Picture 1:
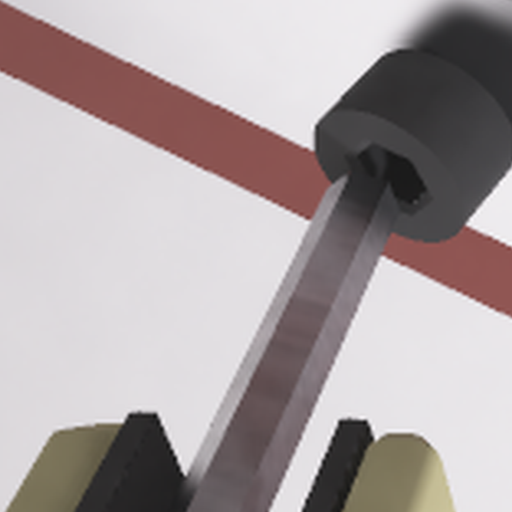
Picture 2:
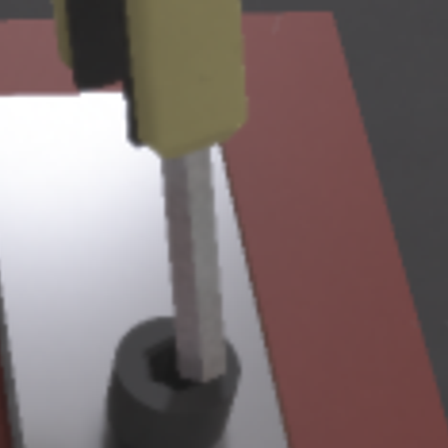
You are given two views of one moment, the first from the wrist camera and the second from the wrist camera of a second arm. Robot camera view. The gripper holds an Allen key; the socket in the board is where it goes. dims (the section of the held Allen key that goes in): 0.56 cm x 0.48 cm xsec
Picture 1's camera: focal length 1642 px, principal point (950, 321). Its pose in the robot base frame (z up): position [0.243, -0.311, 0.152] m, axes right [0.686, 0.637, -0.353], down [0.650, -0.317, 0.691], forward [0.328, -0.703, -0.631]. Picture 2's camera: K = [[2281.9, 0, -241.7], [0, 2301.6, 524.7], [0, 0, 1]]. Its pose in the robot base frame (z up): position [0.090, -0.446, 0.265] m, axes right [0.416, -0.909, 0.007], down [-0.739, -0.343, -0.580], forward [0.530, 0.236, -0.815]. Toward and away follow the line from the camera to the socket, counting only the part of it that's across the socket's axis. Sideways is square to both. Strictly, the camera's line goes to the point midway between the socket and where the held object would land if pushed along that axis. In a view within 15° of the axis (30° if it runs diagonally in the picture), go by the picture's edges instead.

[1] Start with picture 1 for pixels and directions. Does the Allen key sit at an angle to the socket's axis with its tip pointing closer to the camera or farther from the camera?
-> Farther
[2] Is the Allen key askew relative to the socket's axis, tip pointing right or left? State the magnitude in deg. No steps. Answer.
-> 11 deg left
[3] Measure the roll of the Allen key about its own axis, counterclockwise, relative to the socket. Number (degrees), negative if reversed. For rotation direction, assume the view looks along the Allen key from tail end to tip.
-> -7
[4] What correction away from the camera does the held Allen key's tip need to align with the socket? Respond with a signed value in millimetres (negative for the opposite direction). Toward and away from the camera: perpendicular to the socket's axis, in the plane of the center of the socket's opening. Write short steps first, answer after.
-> Picture 1: tip at (365, 196), socket at (388, 178)
Picture 2: tip at (202, 369), socket at (177, 364)
Let g be the gap along the axis, d the offset away from picture 1's camera, and s the offset to the right in picture 1
s ≈ -0.4 mm
In picture 1 it looks 2.2 mm out along the axis: 0.84 g + 0.54 d = 2.2
In picture 2 it looks 2.6 mm across the axis (right is positive): 0.99 d + 0.1 s = 2.6
Solving: g = 0.9 mm, d = 2.7 mm
So: -2.7
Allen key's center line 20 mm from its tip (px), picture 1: (282, 375)
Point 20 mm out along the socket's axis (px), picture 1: (224, 361)
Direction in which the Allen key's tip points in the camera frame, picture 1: [0.02, -0.67, 0.74]
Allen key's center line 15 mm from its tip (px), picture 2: (192, 245)
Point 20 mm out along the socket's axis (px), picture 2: (209, 232)
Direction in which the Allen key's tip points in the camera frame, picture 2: [0.18, 0.78, 0.60]
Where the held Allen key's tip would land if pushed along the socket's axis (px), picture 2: (201, 374)
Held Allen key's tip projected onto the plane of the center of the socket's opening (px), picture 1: (372, 188)
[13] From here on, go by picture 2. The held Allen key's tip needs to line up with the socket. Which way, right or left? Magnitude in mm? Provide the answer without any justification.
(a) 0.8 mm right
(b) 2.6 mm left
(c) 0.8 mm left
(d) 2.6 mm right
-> b
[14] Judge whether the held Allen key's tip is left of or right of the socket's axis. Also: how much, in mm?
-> 2.6 mm right
